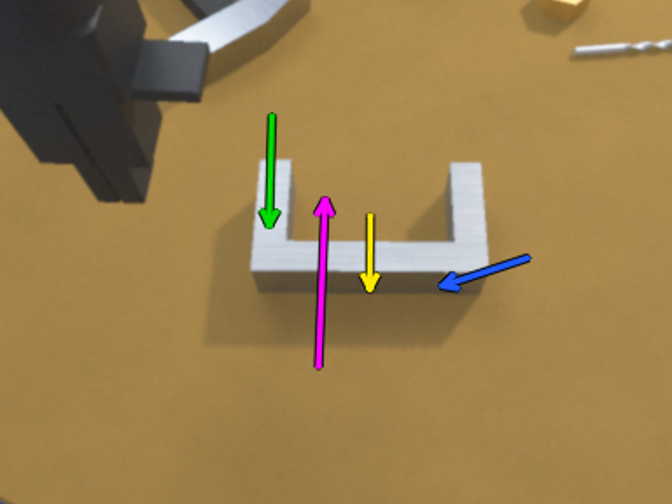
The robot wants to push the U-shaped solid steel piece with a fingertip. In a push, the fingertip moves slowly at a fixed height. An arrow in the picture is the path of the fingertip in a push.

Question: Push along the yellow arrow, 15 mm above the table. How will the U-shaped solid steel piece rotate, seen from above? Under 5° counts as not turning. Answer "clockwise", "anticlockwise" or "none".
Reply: none

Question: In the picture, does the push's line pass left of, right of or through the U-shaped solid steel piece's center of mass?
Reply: Through it

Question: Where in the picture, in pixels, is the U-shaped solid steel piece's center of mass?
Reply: [370, 243]

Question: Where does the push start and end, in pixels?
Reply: From [370, 215] to [369, 289]
